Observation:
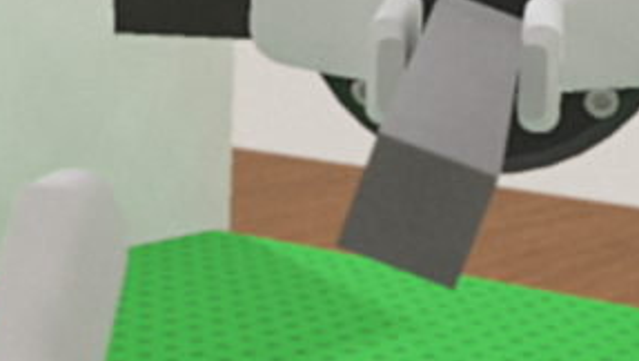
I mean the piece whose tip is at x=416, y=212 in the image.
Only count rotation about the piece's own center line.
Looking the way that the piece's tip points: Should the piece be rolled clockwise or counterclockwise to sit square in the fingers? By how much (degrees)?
Clockwise, 19 degrees

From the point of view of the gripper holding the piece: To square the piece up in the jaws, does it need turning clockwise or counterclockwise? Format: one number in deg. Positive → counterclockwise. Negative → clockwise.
-19

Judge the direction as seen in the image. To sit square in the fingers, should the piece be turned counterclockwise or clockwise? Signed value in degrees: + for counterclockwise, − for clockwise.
19
